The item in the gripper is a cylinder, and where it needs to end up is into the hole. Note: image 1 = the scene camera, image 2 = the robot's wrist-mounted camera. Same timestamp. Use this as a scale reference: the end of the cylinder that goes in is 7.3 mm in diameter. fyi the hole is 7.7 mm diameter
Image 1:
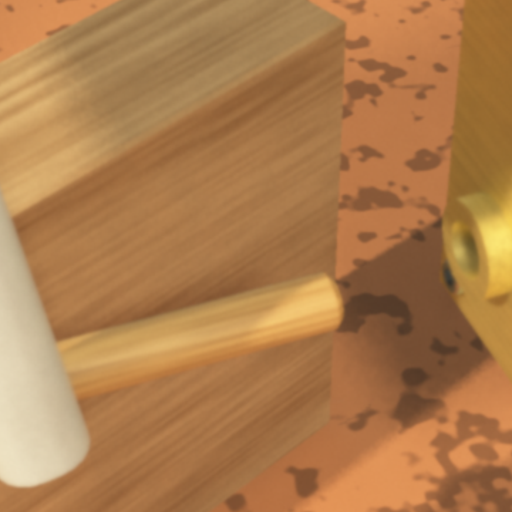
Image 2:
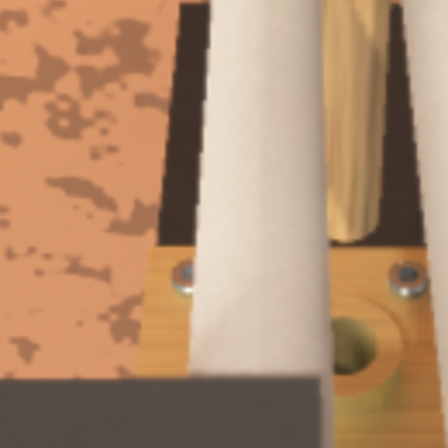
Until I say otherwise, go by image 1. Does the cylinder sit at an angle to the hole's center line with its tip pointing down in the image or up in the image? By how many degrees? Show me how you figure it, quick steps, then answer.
Tip at [334, 298]
30 mm back along its center line: [99, 362]
If it were straight, that would be at [100, 362]
The difference has a component of 0.1 px down in the image
At about 8.51 px/mm, that's 0.1 / 8.51 = 0.0 mm
Its tail end leans asin(0.0 / 30) = 0° that way
Answer: 0°
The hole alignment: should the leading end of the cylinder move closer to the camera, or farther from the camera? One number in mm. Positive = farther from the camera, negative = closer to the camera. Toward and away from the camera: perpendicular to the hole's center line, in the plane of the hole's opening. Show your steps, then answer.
Image 1: tip at [334, 298], hole at [465, 250]
Image 2: tip at [344, 220], hole at [343, 345]
Let g be the gap along the axis, d the offset away from image 1's camera, and s the offset downward in image 1
s ≈ 1.6 mm
In image 1 it looks 17.0 mm out along the axis: 0.93 g + 0.38 d = 17.0
In image 2 it looks 0.0 mm across the axis (right is positive): 0.7 d - 0.72 s = 0.0
Solving: g = 17.6 mm, d = 1.6 mm
Answer: -1.6
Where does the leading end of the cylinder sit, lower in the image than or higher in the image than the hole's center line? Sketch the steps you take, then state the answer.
Tip at [334, 298], hole at [465, 250]
Gap along the axis ≈ 17.7 mm
Pushed straight in, it lands at [464, 264]
Its miss has a component of 13.1 px down in the image
Scale that way ≈ 7.98 px/mm
Offset = 13.1 / 7.98 = 1.6 mm
Answer: lower
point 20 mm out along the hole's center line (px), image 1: [318, 289]
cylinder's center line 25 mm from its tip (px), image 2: [352, 44]
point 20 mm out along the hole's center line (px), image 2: [345, 222]
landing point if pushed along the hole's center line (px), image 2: [343, 328]
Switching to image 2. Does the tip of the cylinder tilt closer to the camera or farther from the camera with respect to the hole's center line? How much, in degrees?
closer, 1°
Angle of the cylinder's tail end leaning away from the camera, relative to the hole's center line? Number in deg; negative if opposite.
1
